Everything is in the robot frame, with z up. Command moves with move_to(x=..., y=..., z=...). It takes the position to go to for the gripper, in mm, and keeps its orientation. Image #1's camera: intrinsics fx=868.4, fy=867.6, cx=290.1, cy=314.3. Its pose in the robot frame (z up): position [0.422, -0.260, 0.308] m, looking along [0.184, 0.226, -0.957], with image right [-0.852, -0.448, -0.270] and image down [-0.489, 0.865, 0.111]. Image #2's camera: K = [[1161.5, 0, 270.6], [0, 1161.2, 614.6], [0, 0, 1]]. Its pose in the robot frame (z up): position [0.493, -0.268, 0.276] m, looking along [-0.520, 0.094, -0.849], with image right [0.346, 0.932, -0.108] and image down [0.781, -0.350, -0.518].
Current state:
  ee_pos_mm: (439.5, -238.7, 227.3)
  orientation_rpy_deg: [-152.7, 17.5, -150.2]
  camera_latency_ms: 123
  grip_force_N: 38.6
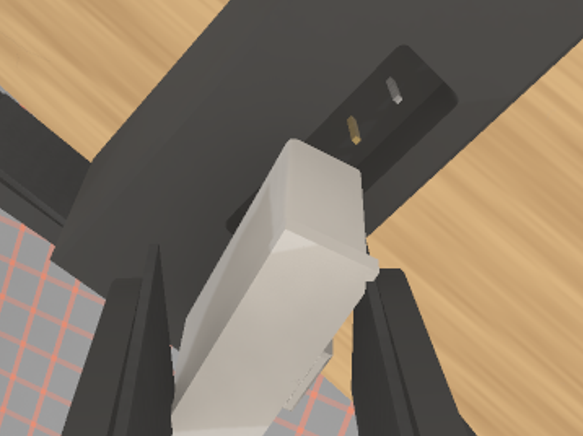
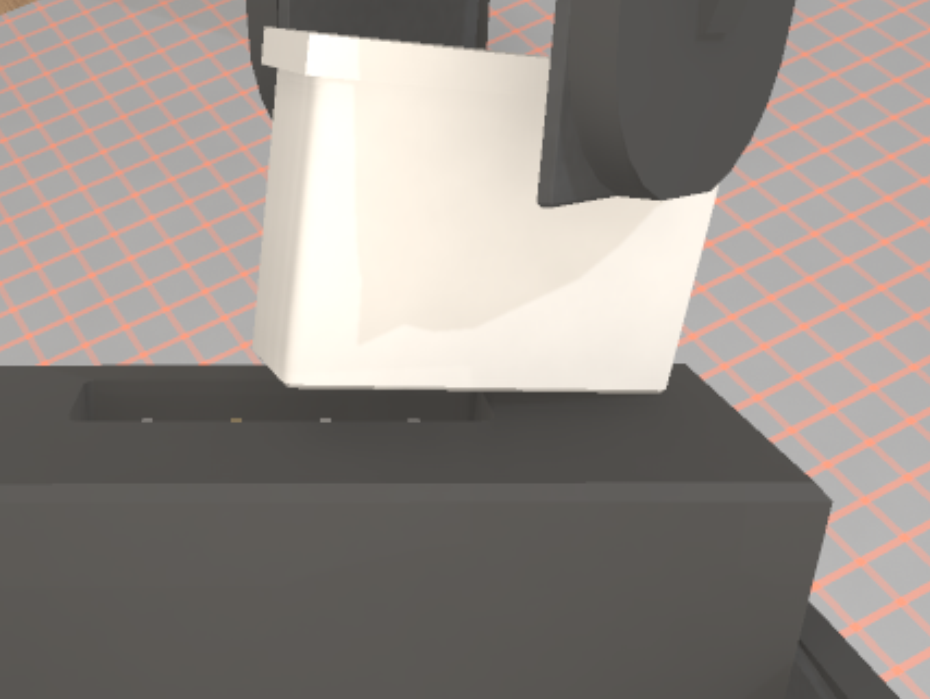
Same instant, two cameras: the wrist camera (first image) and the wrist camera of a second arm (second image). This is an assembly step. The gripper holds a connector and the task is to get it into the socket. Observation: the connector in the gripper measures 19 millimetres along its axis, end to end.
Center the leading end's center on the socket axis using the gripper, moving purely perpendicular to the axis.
move_to(x=436.2, y=-250.1, z=229.0)
